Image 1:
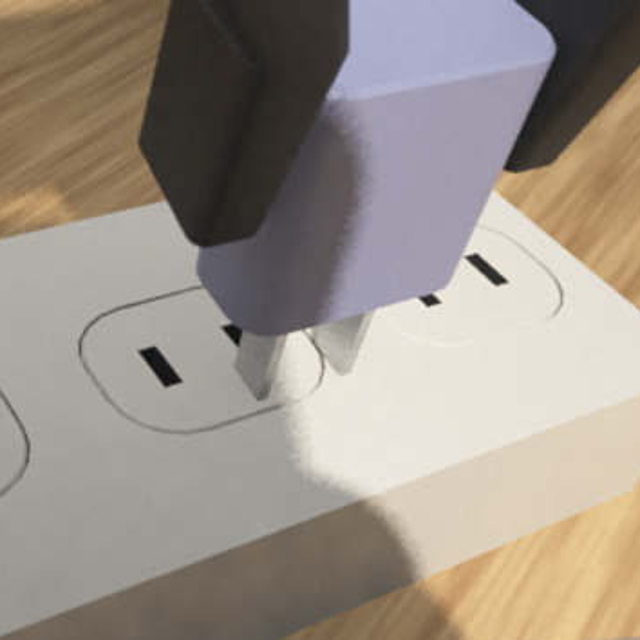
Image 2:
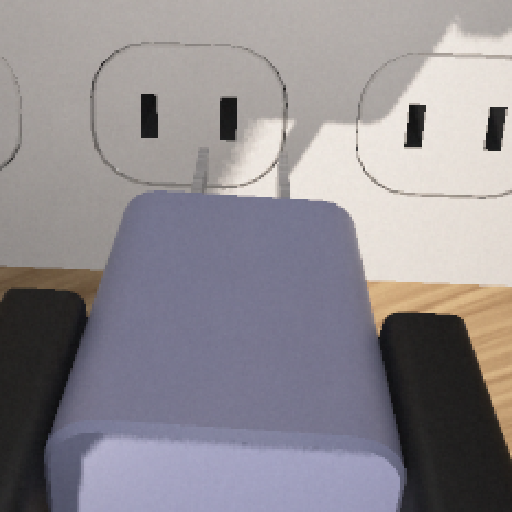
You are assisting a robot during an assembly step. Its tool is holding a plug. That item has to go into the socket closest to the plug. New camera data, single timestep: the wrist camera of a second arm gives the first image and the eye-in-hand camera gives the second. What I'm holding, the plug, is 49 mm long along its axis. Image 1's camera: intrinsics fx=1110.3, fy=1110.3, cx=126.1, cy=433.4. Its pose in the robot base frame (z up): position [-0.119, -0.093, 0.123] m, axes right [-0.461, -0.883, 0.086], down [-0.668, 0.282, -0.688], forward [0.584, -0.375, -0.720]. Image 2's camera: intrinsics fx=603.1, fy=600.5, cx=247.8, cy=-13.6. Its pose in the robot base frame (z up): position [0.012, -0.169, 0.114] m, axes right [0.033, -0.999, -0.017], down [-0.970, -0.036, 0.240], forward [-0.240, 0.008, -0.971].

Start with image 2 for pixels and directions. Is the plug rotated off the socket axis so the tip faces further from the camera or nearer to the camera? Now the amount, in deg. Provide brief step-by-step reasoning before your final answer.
Tip at (242, 165)
30 mm back along its center line: (233, 319)
If it were straight, that would be at (235, 303)
The difference has a component of 16.6 px further from the camera
At about 7.33 px/mm, that's 16.6 / 7.33 = 2.3 mm
Its back end leans asin(2.3 / 30) = 4° that way, so its tip points nearer to the camera
Final answer: Nearer, 4°
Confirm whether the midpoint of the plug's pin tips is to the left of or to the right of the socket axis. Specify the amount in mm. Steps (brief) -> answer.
Tip at (242, 165), socket at (188, 117)
Gap along the axis ≈ 0.4 mm
Pushed straight in, it lands at (242, 163)
Its miss has a component of 59.7 px to the right
Scale that way ≈ 6.2 px/mm
Offset = 59.7 / 6.2 = 9.6 mm
Final answer: Right, 9.6 mm
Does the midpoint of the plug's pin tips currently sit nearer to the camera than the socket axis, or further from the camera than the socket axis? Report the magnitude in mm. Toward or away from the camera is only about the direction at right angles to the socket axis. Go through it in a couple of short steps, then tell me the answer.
Image 2: tip at (242, 165), socket at (188, 117)
Image 1: tip at (291, 372), socket at (202, 353)
Let g be the gap along the axis, d the offset away from image 2's camera, and s the offset to the right in image 2
s ≈ 9.6 mm
In image 2 it looks 5.3 mm out along the axis: 0.45 g + 0.89 d - 0.1 s = 5.3
In image 1 it looks -0.3 mm out along the axis: 0.75 g - 0.57 d + 0.34 s = -0.3
Solving: g = 0.4 mm, d = 6.8 mm
Final answer: Further, 6.8 mm
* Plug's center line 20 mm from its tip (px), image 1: (330, 255)
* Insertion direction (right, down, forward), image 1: [-0.09, 0.69, 0.72]
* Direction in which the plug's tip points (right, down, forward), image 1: [-0.11, 0.63, 0.76]
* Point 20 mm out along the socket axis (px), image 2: (171, 188)
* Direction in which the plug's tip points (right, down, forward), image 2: [0.03, -0.31, 0.95]
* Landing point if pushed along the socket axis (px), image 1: (291, 374)
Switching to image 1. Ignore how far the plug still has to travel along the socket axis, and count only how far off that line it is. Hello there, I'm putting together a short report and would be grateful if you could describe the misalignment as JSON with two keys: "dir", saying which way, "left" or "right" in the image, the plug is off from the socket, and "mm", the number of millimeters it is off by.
{"dir": "right", "mm": 11.8}
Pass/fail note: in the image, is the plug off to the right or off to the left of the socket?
Off to the right
